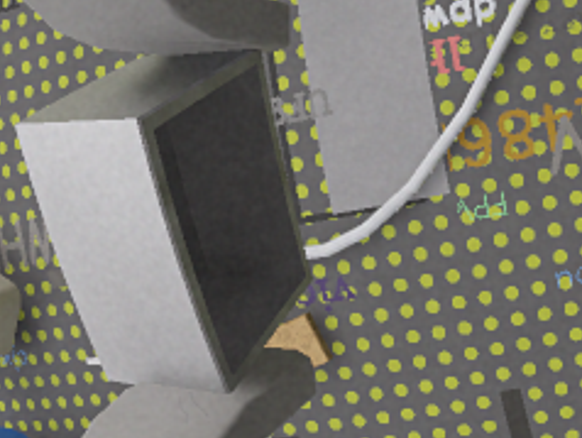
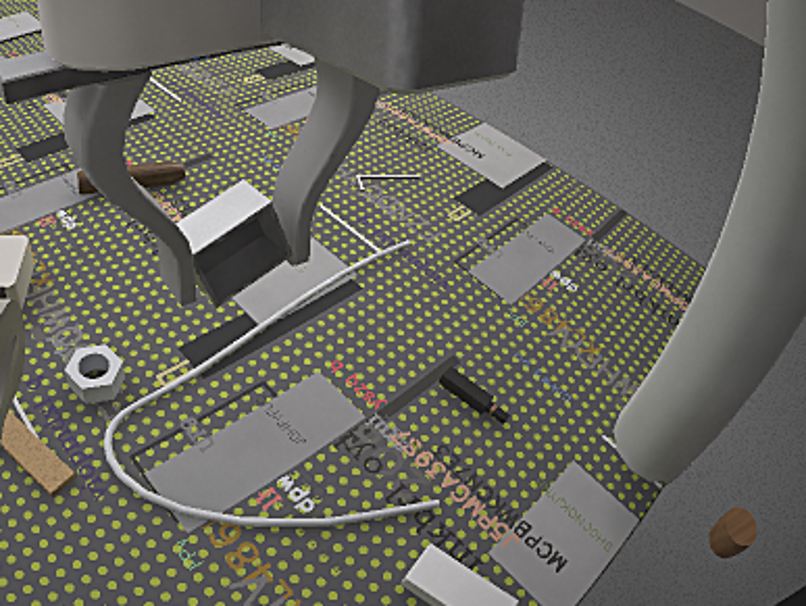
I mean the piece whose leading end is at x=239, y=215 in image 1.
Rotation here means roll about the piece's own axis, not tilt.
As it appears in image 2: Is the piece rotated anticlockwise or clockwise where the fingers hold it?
anticlockwise

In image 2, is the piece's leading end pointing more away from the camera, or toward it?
toward

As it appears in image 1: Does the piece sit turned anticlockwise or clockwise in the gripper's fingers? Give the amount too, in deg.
19° anticlockwise
